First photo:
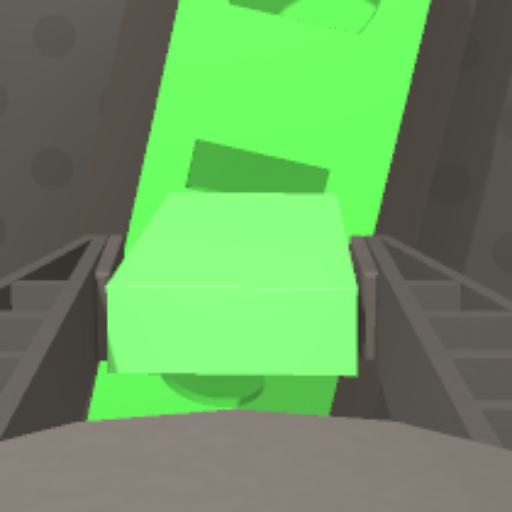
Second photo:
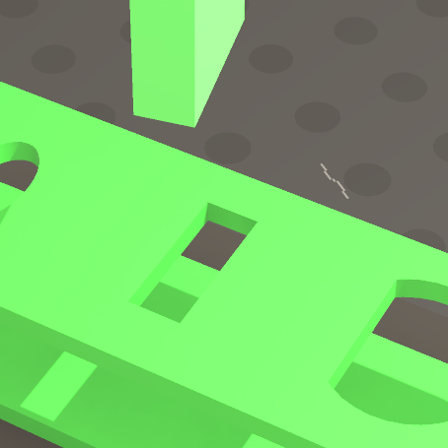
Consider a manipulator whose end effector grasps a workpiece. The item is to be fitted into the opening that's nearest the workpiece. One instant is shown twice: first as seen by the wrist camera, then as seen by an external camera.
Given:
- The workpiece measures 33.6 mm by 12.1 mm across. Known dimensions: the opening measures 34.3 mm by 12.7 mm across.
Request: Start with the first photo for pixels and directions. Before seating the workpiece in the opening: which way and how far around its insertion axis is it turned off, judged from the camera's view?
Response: counterclockwise 13°

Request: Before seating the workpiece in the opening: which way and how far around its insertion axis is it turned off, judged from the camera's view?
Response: counterclockwise 13°
